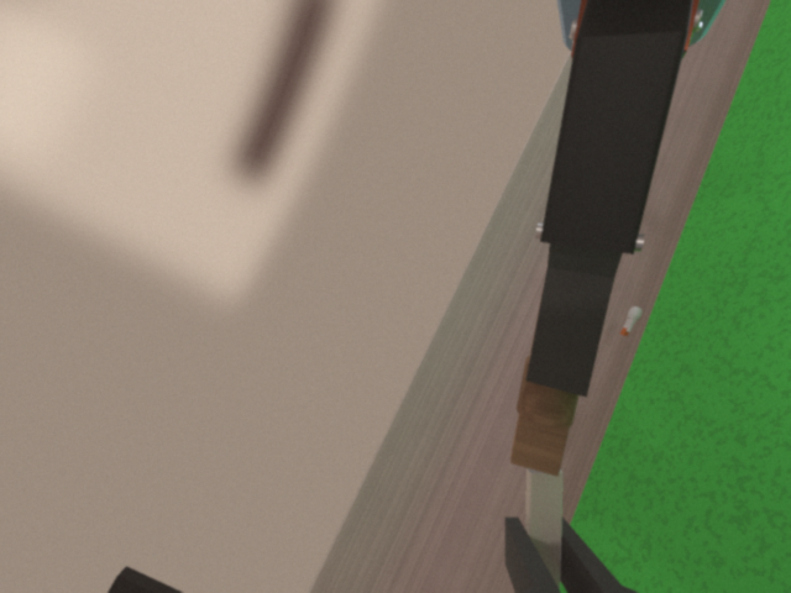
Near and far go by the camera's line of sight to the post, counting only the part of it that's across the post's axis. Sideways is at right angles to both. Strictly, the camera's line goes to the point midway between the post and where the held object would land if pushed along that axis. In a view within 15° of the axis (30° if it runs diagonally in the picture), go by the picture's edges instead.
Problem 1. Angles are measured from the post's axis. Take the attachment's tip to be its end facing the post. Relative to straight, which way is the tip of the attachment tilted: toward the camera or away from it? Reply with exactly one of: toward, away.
away
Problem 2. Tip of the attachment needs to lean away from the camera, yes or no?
No
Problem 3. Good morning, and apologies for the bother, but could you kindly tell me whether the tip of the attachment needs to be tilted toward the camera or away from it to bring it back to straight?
Toward
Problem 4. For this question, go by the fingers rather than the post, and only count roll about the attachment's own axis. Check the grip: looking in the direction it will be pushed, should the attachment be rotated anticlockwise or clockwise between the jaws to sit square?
It should be rotated clockwise between the jaws.
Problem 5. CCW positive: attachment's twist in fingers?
+7.8°
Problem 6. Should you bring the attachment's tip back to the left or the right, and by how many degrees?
The right, 9.0°
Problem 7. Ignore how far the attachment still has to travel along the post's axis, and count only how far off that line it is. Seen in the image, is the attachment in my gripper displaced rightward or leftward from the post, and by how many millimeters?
Leftward, 3.9 mm
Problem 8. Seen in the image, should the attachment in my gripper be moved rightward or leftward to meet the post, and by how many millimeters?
Rightward, 3.9 mm
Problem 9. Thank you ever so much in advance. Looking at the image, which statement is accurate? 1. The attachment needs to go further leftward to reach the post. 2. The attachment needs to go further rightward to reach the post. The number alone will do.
2
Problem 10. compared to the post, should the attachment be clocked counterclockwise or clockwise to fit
counterclockwise
